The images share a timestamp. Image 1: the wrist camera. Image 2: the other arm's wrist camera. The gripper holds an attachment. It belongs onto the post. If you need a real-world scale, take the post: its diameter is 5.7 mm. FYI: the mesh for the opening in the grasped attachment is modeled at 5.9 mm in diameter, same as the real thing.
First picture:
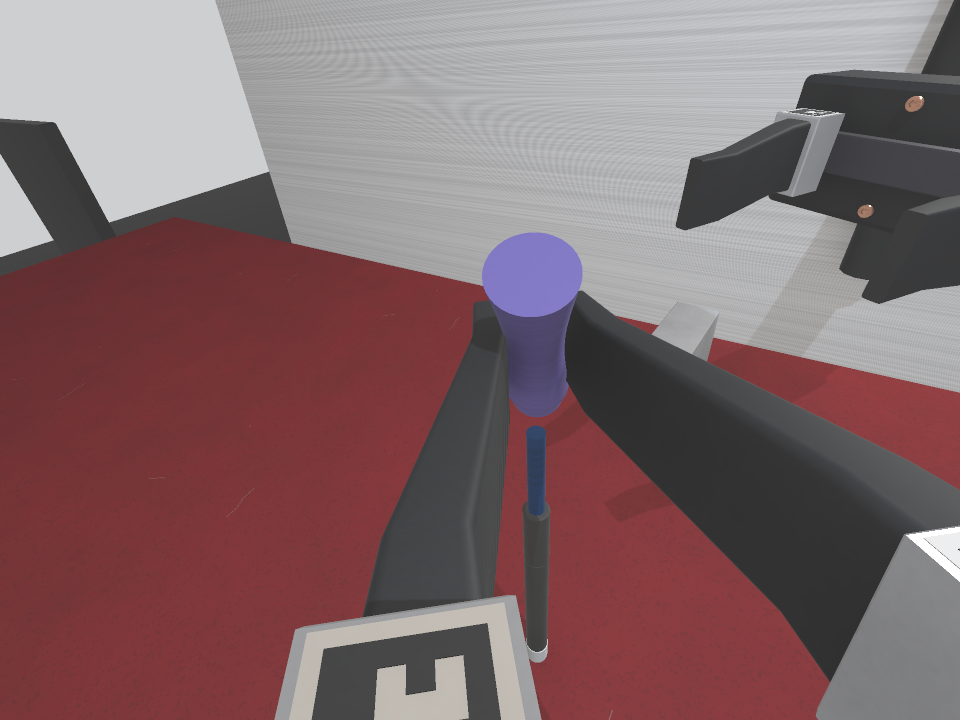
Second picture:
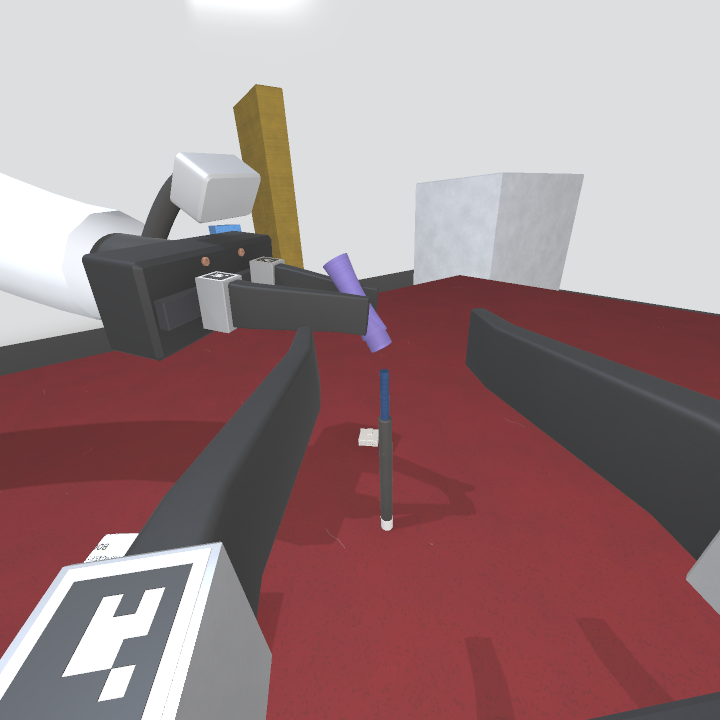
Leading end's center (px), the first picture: (537, 392)
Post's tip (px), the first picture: (536, 432)
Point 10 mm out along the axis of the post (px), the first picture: (536, 406)
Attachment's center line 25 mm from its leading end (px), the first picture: (535, 354)
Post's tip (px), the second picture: (384, 371)
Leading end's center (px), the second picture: (381, 347)
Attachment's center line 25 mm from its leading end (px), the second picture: (361, 309)
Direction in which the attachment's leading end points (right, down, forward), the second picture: [0.48, 0.87, 0.13]
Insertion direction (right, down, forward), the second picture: [0.05, 0.90, 0.43]
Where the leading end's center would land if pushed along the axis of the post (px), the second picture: (382, 370)
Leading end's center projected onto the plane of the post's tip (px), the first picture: (537, 435)
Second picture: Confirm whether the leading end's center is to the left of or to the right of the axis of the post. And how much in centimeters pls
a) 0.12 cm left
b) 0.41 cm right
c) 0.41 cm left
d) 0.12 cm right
a
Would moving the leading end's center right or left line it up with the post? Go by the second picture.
Right
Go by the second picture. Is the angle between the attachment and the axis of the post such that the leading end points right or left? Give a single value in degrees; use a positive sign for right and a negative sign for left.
27
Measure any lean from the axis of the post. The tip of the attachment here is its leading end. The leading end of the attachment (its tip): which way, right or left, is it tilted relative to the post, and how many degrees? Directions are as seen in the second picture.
Right, 27°
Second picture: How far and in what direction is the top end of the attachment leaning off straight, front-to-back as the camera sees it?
15° away from the camera
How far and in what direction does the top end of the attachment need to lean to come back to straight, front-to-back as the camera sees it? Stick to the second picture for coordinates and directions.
15° toward the camera
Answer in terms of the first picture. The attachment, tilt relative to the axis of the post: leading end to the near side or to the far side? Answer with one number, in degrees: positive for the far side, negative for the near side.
31
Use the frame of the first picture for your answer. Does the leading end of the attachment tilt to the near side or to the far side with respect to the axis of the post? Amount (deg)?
31° to the far side
